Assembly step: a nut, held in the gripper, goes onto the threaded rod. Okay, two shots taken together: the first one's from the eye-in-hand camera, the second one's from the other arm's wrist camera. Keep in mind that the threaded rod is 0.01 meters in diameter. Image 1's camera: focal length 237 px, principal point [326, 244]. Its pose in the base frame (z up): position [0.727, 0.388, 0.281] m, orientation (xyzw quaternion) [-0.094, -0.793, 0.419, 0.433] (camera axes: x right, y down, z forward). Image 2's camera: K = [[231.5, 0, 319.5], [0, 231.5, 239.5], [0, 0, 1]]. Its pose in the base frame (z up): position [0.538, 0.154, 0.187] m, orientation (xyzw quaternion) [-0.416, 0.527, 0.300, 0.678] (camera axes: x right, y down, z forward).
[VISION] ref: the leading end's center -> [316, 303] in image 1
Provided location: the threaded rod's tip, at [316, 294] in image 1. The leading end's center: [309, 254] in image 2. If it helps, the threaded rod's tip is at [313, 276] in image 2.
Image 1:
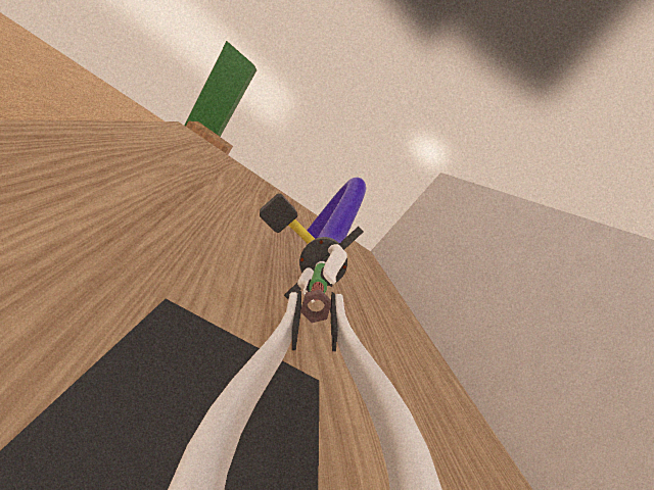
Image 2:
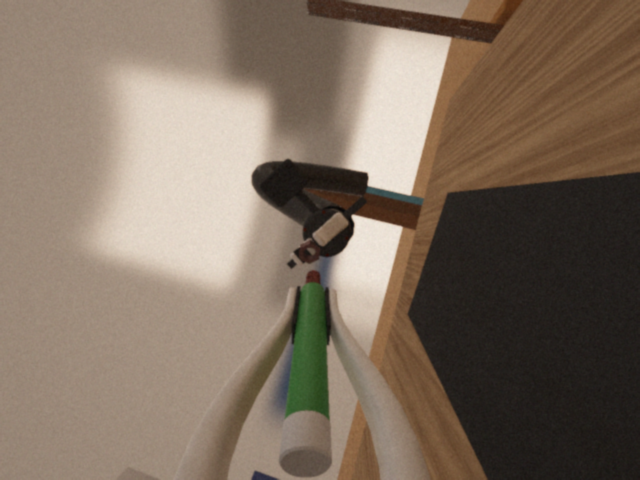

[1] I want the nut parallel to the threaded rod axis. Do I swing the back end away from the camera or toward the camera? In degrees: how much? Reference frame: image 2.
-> 2° toward
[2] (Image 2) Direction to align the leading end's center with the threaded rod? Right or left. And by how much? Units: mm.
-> 3.9 mm right
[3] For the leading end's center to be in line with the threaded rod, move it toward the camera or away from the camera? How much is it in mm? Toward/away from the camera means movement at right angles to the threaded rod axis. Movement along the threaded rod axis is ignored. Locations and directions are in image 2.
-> 2.0 mm away
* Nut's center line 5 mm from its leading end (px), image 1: [316, 306]
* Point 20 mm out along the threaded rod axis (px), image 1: [314, 303]
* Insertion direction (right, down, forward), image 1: [0.02, -0.10, 0.99]
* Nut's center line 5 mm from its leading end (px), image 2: [309, 251]
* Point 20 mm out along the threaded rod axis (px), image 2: [314, 262]
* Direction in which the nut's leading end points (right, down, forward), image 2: [0.04, 0.35, -0.94]
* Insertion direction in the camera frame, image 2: [0.00, 0.38, -0.93]
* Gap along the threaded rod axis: 30.2 mm
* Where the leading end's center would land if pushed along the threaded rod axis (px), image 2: [307, 273]
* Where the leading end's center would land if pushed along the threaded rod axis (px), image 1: [318, 289]
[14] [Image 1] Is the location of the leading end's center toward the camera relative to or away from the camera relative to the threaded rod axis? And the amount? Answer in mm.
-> 4.3 mm toward
